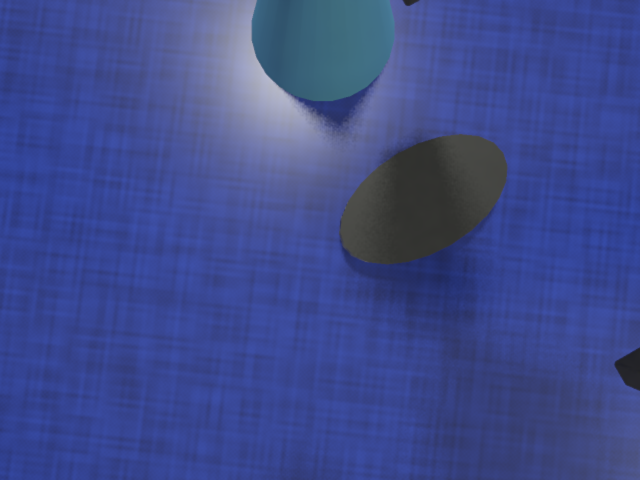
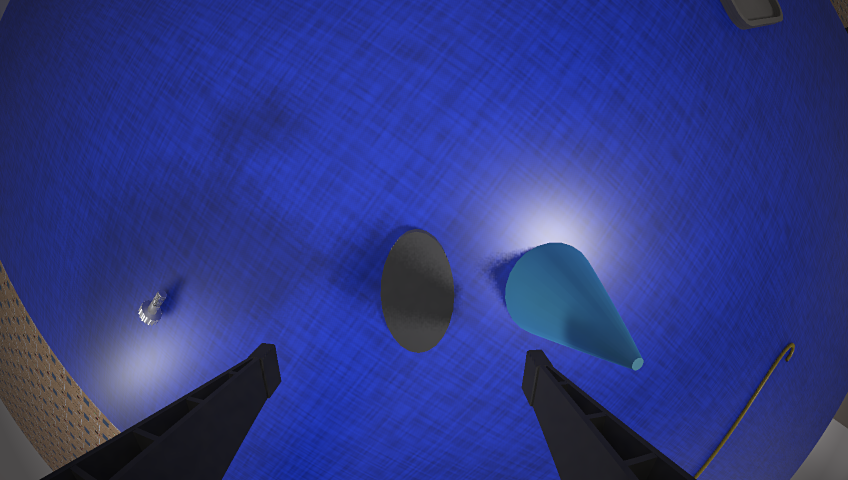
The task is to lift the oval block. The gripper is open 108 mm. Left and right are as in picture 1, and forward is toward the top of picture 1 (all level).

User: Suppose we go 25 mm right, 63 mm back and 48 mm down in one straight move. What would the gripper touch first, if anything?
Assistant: Nothing
